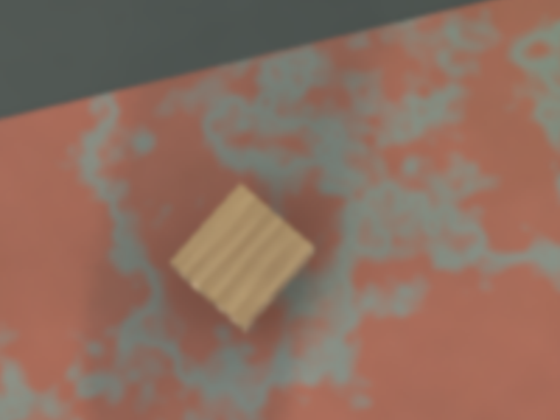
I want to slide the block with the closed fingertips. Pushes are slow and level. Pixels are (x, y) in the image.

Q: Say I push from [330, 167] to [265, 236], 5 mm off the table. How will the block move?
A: It slides along with almost no turn.
